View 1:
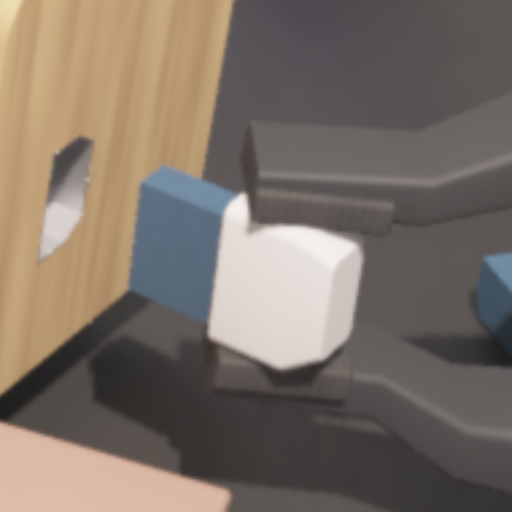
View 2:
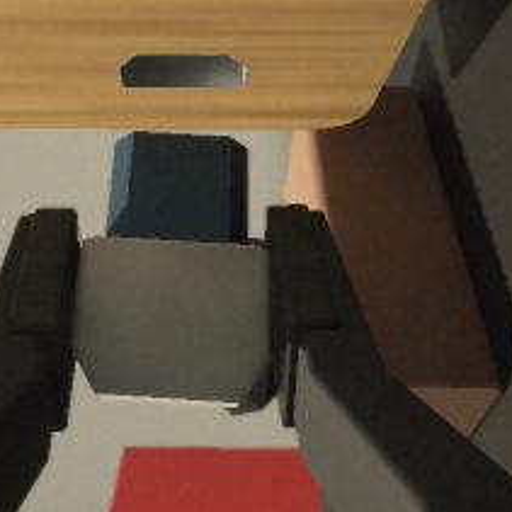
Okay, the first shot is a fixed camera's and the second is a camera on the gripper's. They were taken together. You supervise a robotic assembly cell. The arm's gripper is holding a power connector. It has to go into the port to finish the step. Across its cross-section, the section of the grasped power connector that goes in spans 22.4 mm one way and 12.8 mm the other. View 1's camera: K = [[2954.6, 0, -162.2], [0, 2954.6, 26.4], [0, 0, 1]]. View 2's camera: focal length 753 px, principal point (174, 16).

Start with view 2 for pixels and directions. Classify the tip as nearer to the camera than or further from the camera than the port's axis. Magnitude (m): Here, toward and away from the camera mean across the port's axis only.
nearer, 0.0035 m
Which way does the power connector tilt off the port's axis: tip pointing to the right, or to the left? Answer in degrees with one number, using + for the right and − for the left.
3
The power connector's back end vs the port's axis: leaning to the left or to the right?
left
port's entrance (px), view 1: (66, 193)
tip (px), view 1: (152, 220)
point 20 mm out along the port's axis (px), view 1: (161, 238)
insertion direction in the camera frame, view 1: [-0.80, -0.37, 0.48]
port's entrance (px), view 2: (182, 71)
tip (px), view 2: (181, 147)
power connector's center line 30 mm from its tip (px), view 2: (170, 339)
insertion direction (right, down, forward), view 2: [0.01, -0.86, 0.51]
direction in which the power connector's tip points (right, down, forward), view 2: [0.06, -0.86, 0.50]
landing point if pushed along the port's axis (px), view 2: (182, 62)
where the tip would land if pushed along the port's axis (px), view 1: (77, 185)
